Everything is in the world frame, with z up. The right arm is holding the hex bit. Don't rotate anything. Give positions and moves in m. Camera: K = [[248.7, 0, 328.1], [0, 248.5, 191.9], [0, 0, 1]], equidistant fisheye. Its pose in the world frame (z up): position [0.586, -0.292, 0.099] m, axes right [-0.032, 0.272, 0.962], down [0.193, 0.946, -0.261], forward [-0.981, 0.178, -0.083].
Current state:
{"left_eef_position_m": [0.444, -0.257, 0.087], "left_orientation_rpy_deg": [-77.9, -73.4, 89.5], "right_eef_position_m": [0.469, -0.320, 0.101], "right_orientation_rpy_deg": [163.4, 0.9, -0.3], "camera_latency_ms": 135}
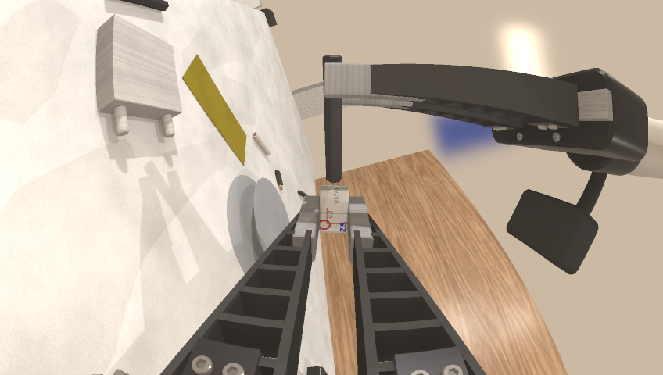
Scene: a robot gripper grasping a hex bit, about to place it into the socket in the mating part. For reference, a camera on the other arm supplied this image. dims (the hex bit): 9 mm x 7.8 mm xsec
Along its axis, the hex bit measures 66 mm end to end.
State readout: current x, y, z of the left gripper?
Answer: [0.444, -0.257, 0.087]
